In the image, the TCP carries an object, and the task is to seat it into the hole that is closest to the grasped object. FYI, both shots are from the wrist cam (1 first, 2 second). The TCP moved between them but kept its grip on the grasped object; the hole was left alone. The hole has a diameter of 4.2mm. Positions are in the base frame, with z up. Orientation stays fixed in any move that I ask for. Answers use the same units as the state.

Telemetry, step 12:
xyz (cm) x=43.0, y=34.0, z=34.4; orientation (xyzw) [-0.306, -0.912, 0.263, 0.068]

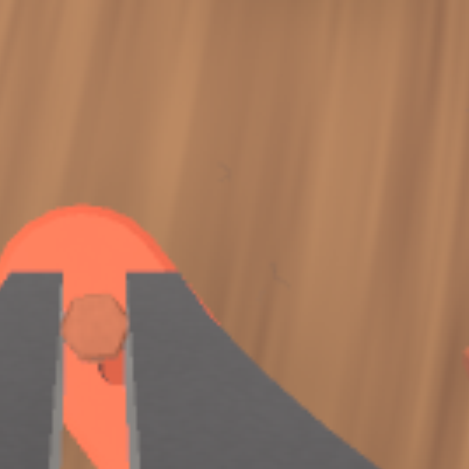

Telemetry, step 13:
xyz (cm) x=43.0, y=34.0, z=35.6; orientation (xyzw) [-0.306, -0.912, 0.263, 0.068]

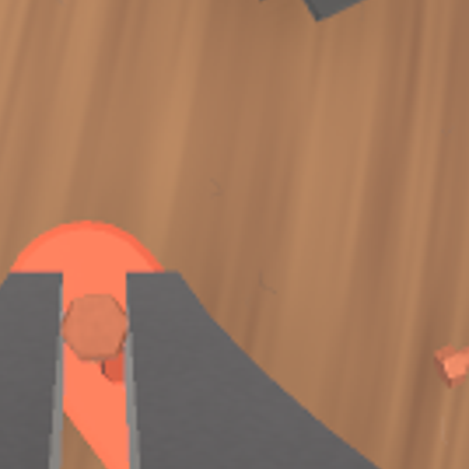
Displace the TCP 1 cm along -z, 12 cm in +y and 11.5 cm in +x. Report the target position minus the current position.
x=11.5, y=12.0, z=-1.0
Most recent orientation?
[-0.306, -0.912, 0.263, 0.068]
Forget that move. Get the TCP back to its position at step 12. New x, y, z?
x=43.0, y=34.0, z=34.4
